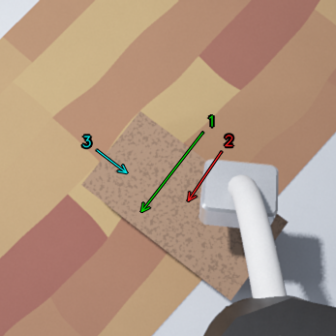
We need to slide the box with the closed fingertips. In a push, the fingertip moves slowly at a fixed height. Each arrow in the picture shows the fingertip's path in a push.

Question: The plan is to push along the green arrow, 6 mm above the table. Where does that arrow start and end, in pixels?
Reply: From (202, 132) to (141, 211)

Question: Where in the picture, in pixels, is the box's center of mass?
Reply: (184, 206)

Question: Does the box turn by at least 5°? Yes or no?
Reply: Yes
